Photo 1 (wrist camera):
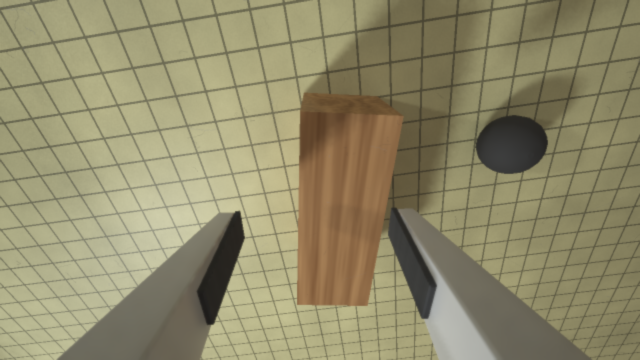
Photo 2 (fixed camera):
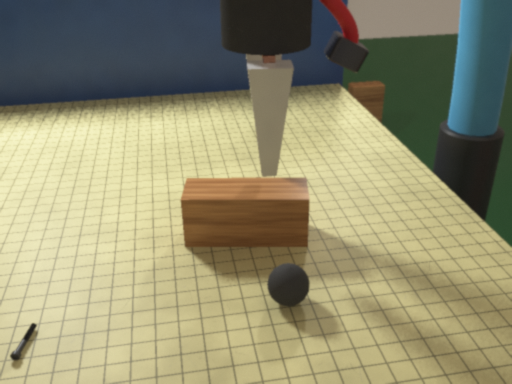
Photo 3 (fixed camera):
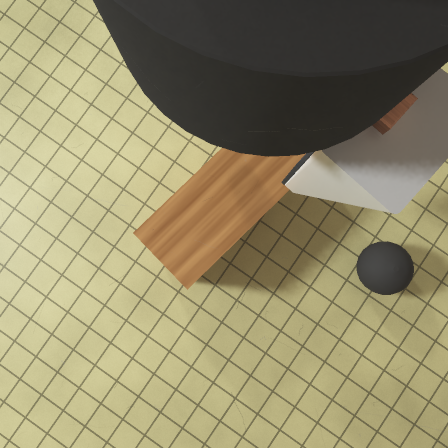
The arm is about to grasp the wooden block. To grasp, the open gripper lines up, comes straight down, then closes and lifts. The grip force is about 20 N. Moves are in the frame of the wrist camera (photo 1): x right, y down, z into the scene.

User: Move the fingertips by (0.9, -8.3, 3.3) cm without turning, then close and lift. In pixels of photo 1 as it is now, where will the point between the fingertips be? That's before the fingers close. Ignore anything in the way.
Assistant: (332, 65)

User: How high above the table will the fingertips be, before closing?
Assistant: 1.7 cm

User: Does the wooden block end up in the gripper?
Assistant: No

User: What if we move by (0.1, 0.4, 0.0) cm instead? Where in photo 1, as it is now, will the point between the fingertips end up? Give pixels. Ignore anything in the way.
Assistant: (319, 231)

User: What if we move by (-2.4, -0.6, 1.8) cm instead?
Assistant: (270, 206)

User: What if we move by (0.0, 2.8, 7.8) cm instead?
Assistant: (317, 244)

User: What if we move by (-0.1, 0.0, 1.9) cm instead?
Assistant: (315, 216)

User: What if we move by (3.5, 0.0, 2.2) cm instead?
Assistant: (383, 215)

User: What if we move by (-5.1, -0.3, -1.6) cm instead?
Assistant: (180, 221)

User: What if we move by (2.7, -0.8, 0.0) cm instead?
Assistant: (377, 203)

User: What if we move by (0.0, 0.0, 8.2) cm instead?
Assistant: (317, 205)
